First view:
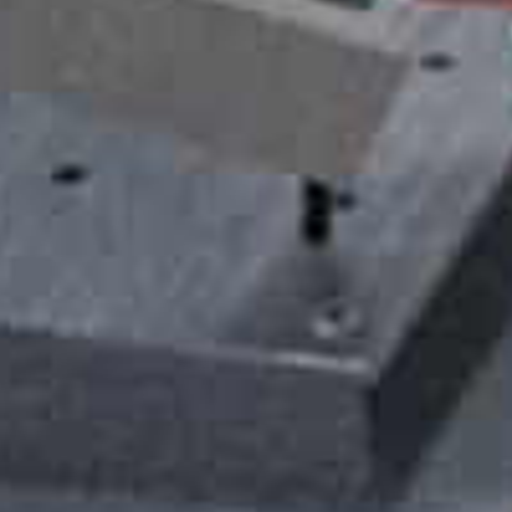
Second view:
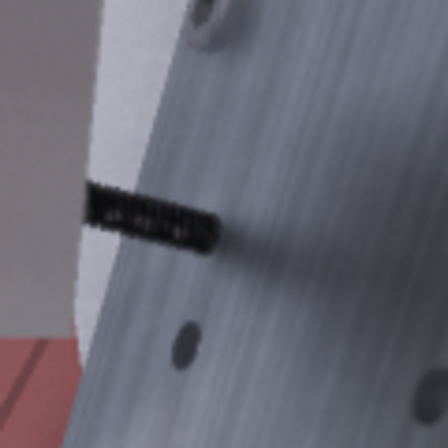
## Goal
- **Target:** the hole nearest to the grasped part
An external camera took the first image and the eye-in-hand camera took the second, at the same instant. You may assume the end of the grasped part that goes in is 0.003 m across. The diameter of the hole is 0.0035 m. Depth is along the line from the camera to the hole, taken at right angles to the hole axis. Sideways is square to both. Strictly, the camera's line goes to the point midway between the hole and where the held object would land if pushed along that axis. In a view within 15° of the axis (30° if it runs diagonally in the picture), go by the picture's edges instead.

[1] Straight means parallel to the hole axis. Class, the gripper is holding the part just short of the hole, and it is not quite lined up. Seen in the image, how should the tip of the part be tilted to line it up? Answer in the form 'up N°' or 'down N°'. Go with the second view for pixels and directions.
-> down 4°
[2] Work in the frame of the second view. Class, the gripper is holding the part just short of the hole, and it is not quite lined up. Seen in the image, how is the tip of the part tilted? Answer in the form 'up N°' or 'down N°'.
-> up 4°
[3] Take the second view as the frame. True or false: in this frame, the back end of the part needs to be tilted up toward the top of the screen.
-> True
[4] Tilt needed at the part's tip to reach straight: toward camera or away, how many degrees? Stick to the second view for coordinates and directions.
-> Away, 6°
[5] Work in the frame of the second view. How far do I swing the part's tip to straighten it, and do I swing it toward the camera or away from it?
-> 6°, away from the camera
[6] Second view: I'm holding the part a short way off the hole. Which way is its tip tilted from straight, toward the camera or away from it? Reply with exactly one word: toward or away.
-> toward
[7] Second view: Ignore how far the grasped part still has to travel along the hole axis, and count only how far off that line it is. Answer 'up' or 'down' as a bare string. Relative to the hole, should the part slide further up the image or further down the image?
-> down
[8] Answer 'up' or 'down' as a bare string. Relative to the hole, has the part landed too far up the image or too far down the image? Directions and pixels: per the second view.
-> up
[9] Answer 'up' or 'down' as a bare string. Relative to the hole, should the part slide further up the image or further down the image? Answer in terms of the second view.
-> down
